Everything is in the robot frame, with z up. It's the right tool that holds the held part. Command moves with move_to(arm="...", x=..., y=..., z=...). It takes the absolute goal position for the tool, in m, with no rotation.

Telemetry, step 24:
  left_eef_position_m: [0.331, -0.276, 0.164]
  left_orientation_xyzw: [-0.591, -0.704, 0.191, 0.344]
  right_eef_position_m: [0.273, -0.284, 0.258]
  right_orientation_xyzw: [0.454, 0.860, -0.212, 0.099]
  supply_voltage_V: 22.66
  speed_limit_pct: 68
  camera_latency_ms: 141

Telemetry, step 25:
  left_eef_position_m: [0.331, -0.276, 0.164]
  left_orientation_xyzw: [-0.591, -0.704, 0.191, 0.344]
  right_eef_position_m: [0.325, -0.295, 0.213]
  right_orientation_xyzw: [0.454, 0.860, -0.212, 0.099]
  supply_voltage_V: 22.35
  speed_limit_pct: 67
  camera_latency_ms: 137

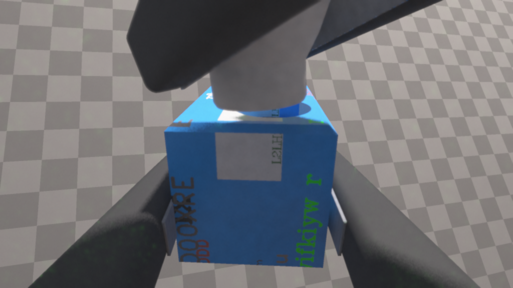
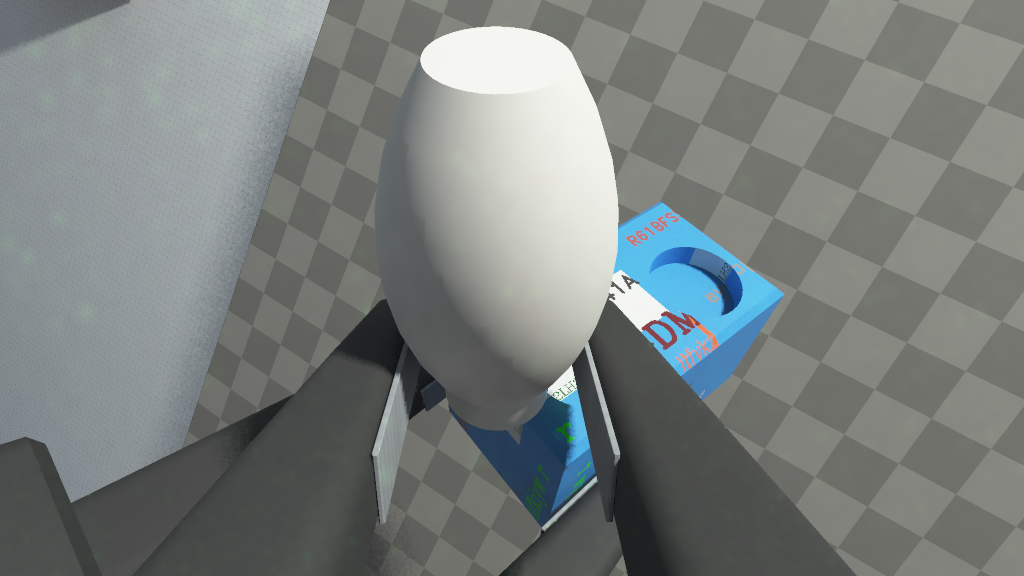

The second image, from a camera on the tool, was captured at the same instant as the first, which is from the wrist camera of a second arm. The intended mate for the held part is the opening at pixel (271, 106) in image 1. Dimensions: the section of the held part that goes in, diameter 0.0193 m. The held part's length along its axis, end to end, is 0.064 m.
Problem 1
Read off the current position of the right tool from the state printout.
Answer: [0.325, -0.295, 0.213]
